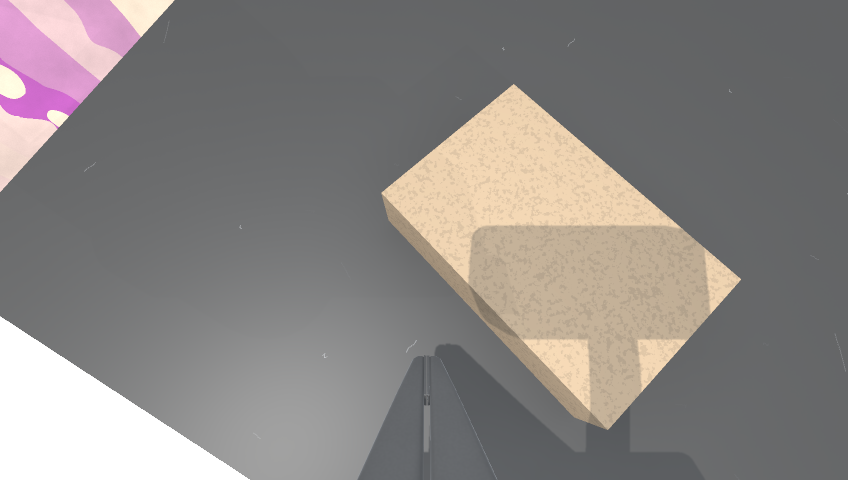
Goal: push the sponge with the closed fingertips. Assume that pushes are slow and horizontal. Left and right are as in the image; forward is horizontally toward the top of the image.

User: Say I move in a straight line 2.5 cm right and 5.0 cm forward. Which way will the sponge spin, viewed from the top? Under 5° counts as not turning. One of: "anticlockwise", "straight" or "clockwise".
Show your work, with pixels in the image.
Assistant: The push goes from (426, 360) to (494, 219).
In the image, it goes mostly up.
The center of mass is at (542, 246). Projected to the push's height, it's at (549, 240).
The push's line passes left of the center of mass.
Pushing up, left of the center of mass, turns it clockwise.
Answer: clockwise

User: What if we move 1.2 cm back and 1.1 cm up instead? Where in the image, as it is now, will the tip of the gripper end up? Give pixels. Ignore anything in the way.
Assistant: (426, 402)
